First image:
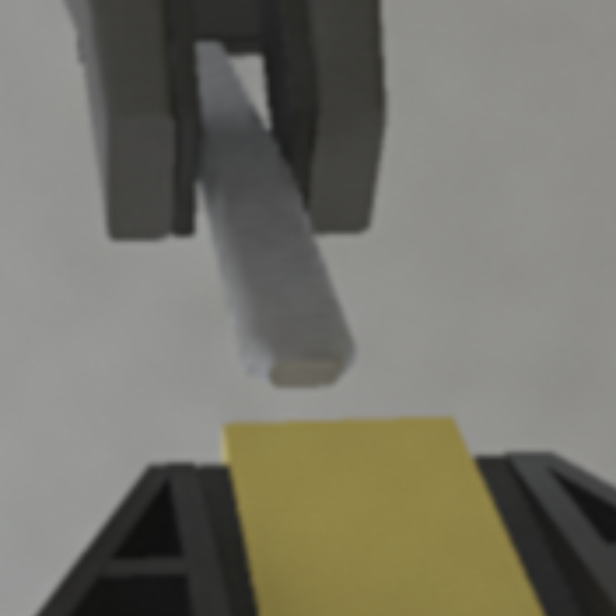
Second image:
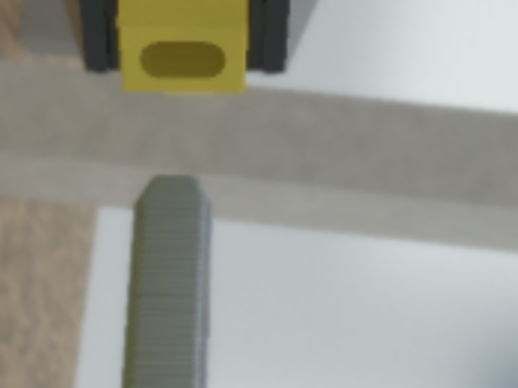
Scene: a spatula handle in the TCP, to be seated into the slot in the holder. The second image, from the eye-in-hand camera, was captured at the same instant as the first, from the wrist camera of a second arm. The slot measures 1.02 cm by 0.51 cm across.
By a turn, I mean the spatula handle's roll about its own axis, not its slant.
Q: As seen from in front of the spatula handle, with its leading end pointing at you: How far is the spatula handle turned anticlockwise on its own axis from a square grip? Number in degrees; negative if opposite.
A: 0
